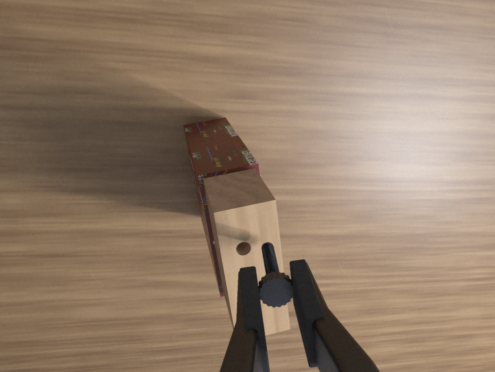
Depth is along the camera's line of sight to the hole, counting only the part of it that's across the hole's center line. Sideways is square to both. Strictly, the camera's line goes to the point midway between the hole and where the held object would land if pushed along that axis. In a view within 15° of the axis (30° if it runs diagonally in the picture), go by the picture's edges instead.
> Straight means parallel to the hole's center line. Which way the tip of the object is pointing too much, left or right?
It points too much to the right.

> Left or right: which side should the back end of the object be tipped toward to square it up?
Right

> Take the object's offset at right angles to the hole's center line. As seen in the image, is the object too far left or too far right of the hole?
Too far right
